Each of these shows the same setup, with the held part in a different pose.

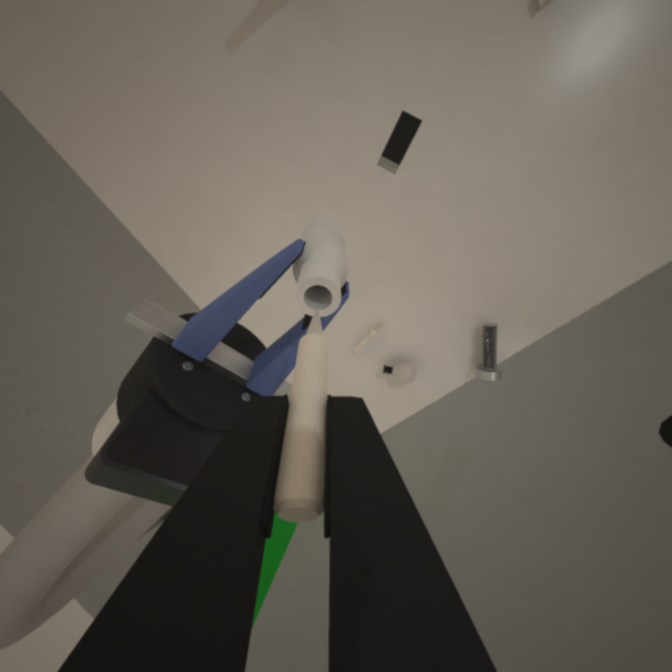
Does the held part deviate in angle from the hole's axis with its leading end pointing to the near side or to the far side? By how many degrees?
0.0 degrees
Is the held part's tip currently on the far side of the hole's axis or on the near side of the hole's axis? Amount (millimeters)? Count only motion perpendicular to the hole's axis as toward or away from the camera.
0.0 mm
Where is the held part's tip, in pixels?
[316, 311]

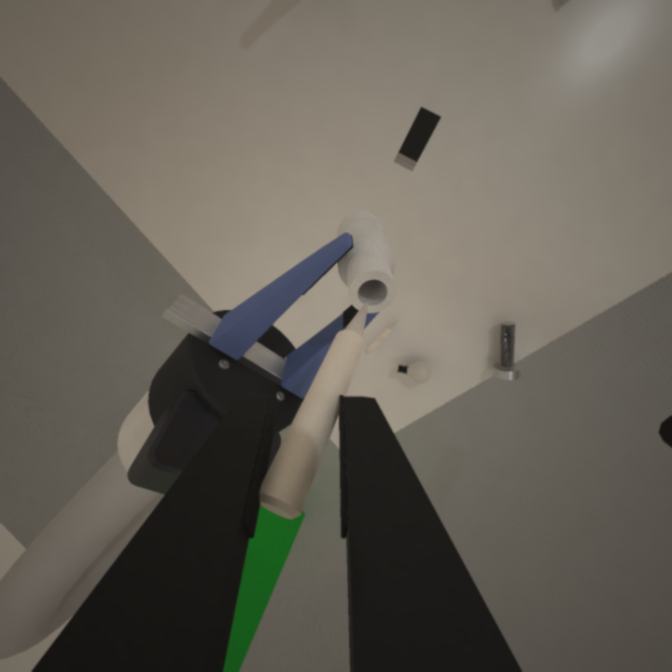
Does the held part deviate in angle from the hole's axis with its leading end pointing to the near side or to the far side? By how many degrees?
1.4 degrees to the near side
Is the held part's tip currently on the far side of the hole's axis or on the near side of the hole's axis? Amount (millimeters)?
1.8 mm to the near side
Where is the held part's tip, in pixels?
[366, 303]

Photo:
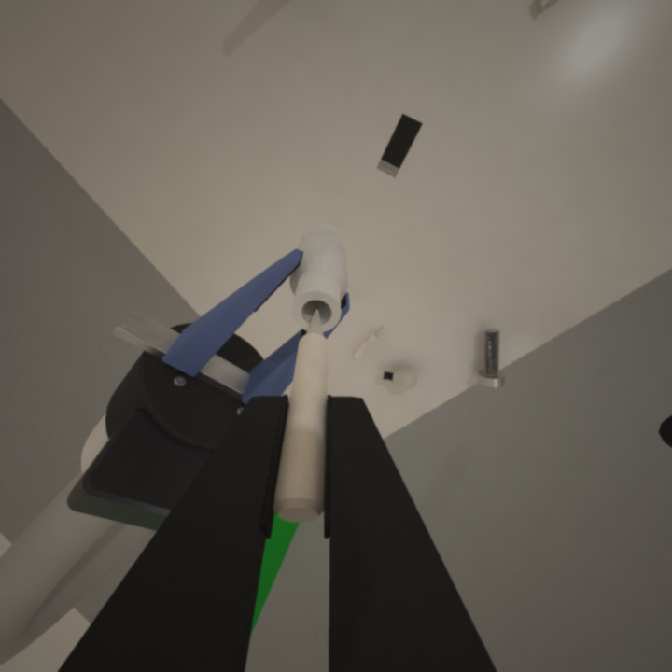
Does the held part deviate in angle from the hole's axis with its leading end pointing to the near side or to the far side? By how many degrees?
0.4 degrees to the near side
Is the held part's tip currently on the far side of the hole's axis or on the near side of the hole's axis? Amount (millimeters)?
1.0 mm to the near side
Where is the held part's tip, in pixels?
[316, 311]

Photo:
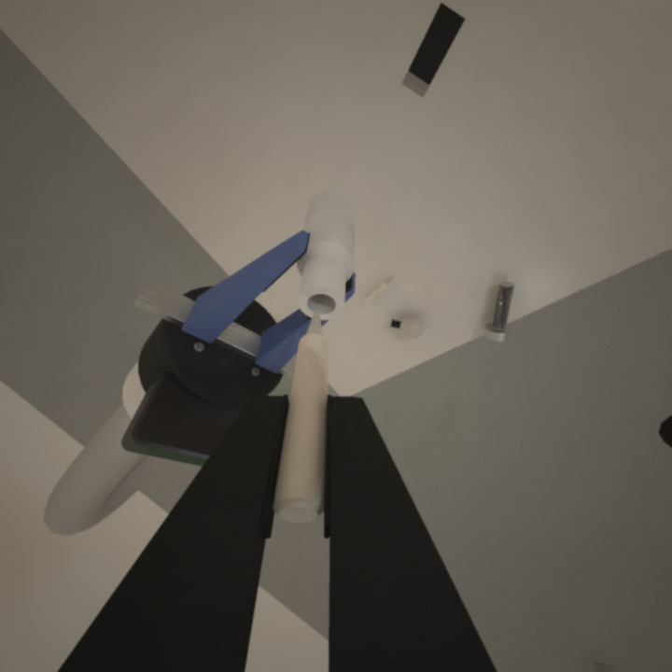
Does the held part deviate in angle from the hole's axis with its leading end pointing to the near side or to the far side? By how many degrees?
14.4 degrees to the far side
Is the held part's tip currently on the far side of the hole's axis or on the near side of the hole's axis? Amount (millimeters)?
2.6 mm to the near side
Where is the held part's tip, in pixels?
[316, 311]

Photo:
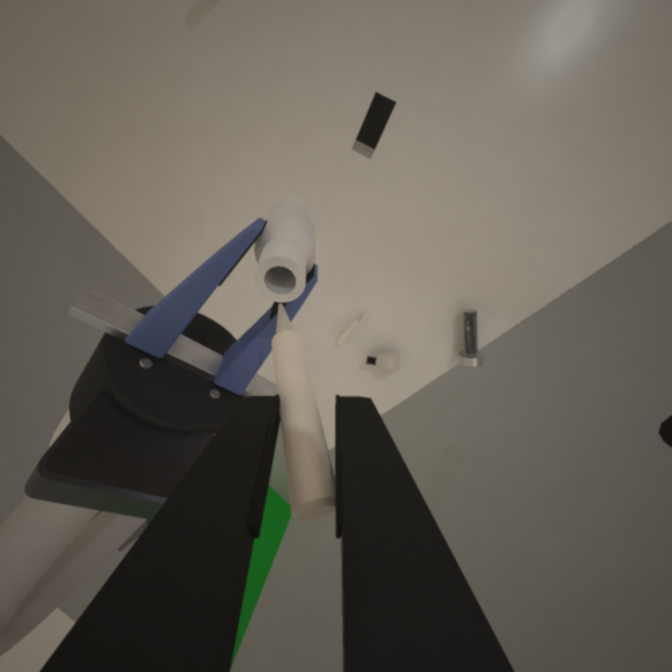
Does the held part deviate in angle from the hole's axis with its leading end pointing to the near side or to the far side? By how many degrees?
0.5 degrees to the near side
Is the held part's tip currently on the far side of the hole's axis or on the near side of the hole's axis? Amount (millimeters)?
5.6 mm to the far side
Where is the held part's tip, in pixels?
[280, 305]

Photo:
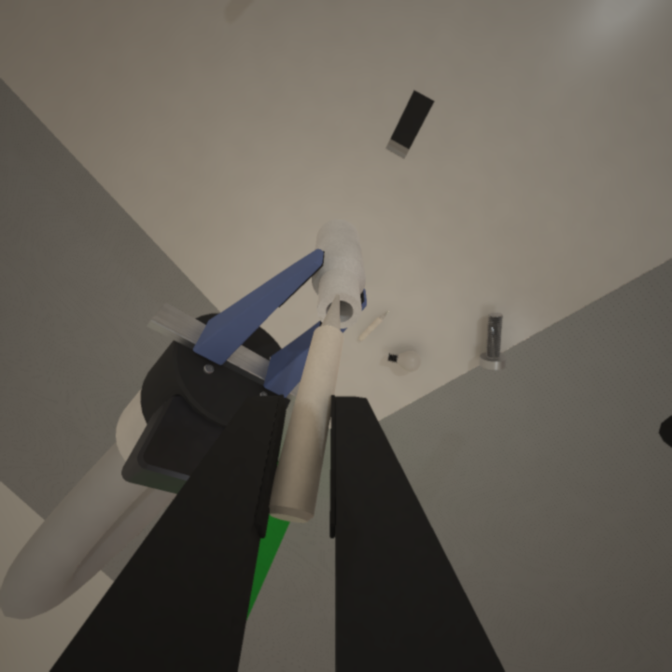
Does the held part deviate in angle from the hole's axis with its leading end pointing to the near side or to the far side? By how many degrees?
5.0 degrees to the near side
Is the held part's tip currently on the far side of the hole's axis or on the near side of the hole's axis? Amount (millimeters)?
12.9 mm to the near side
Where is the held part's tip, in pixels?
[337, 295]

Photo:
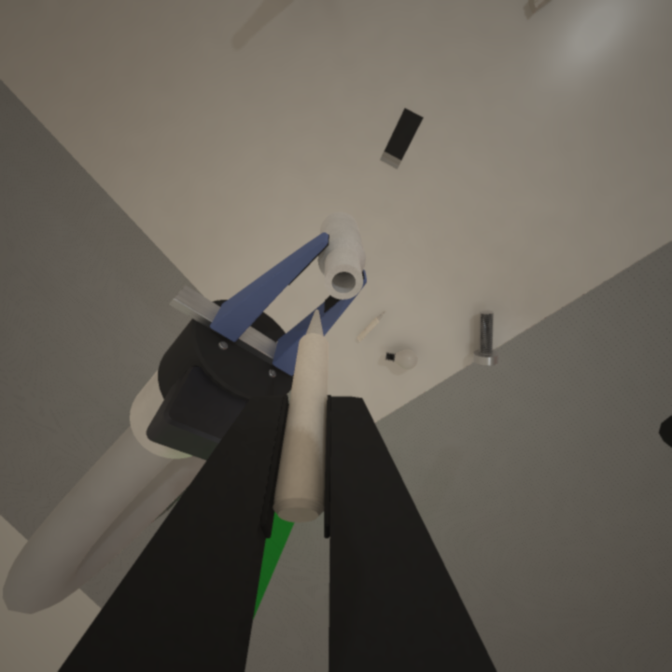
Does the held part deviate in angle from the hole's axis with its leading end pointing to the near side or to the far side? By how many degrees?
1.4 degrees to the far side
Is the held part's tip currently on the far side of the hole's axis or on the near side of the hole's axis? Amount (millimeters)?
5.0 mm to the near side
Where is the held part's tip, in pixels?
[316, 311]
